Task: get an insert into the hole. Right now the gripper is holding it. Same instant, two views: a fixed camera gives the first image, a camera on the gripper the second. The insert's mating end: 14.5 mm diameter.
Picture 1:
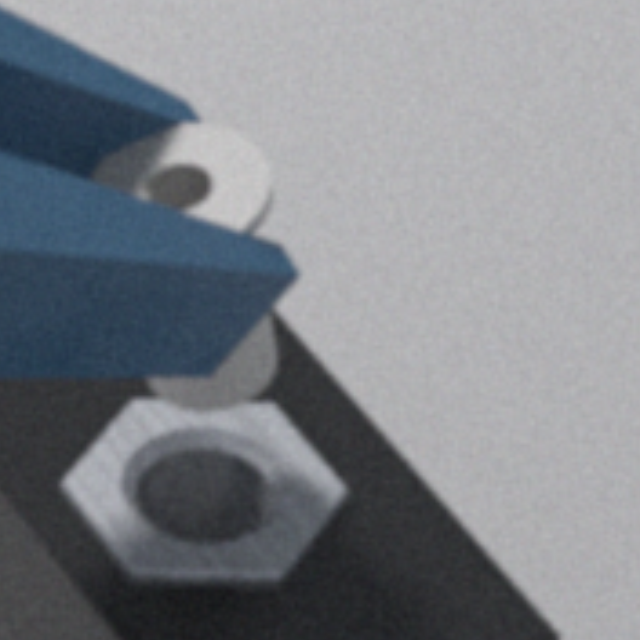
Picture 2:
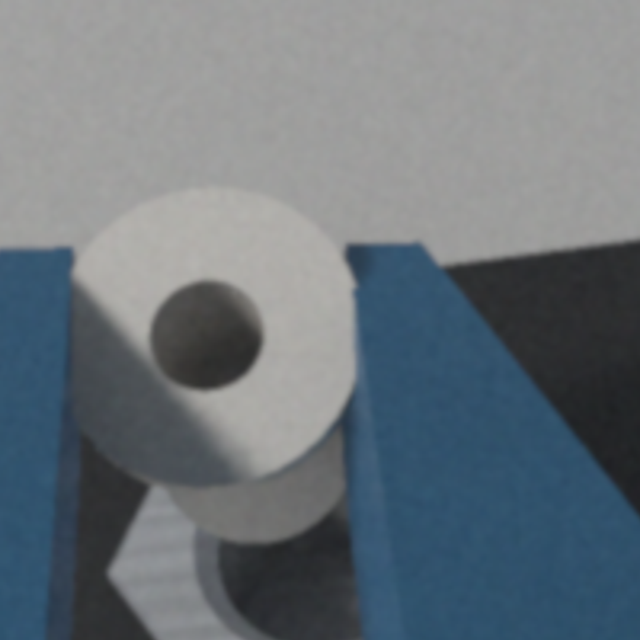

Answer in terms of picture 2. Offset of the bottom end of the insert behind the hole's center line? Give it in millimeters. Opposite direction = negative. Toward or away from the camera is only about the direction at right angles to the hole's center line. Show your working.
Picture 2: lower end at (255, 444), hole at (316, 544)
Picture 1: lower end at (211, 364), hole at (204, 485)
Let g be the gap along the axis, d the offset away from picture 2's camera, and s the offset to the right in picture 2
s ≈ -2.7 mm
In picture 2 it looks 7.9 mm out along the axis: 0.4 g + 0.92 d + 0.01 s = 7.9
In picture 1 it looks 13.4 mm out along the axis: 0.72 g + 0.44 d - 0.54 s = 13.4
Solving: g = 15.4 mm, d = 1.9 mm
=> 1.9

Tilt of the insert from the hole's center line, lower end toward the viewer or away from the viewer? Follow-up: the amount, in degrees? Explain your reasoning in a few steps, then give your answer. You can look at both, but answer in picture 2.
Lower end at (255, 444)
20 mm back along its center line: (221, 369)
If it were straight, that would be at (224, 316)
The difference has a component of 48.0 px toward the viewer
At about 13.53 px/mm, that's 48.0 / 13.53 = 3.5 mm
Its top leans asin(3.5 / 20) = 10° that way, so its lower end points away from the viewer
=> away, 10 deg

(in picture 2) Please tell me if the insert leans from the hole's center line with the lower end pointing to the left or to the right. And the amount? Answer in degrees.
right, 3 deg

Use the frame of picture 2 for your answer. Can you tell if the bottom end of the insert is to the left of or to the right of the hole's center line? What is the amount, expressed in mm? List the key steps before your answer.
Lower end at (255, 444), hole at (316, 544)
Gap along the axis ≈ 15.4 mm
Pushed straight in, it lands at (276, 528)
Its miss has a component of 35.2 px to the left
Scale that way ≈ 13.1 px/mm
Offset = 35.2 / 13.1 = 2.7 mm
=> left, 2.7 mm
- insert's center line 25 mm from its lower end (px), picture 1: (182, 205)
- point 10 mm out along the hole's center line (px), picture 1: (208, 420)
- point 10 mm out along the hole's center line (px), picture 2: (304, 491)
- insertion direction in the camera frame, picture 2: [0.15, 0.44, 0.89]
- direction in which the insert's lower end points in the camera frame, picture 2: [0.16, 0.27, 0.95]
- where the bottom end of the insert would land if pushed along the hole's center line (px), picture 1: (205, 464)
